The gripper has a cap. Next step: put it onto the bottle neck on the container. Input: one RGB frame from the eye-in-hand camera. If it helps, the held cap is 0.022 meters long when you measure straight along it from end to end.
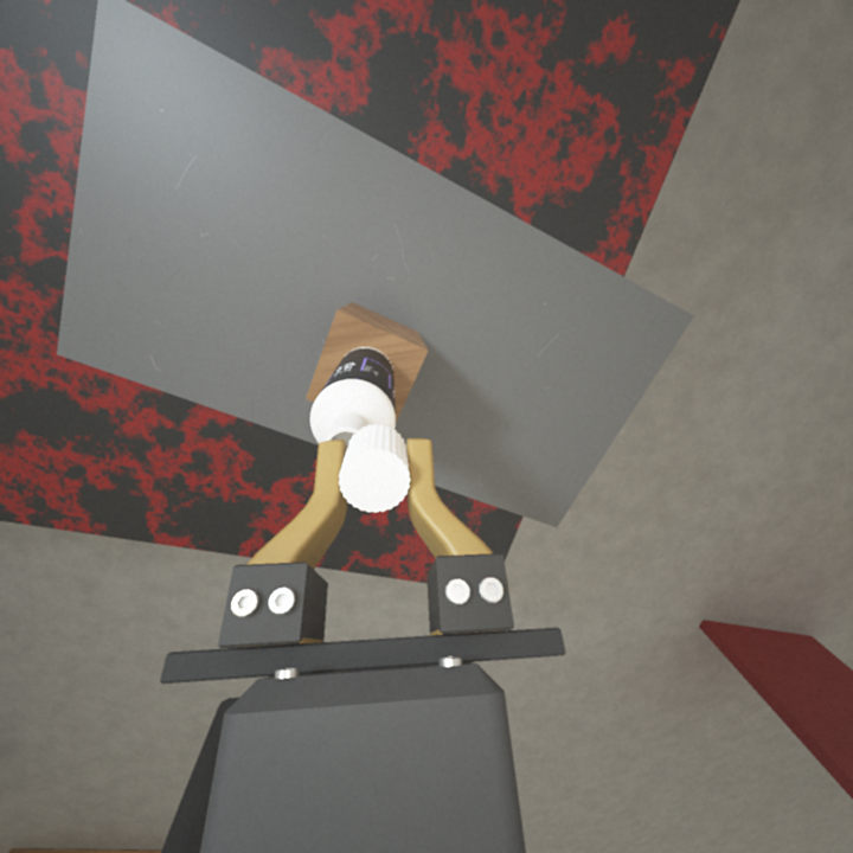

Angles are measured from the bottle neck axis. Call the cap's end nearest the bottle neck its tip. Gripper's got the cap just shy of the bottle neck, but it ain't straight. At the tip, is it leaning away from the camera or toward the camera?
Away

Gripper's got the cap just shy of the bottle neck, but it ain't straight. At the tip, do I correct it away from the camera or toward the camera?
Toward
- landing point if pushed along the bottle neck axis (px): (377, 447)
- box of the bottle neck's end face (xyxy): [324, 427, 368, 467]
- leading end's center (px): (377, 452)

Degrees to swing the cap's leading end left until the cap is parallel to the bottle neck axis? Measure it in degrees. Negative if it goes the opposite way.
1
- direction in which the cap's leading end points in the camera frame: [-0.09, -0.32, 0.94]
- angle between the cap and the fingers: 41 degrees
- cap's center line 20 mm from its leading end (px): (375, 478)
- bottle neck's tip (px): (346, 447)
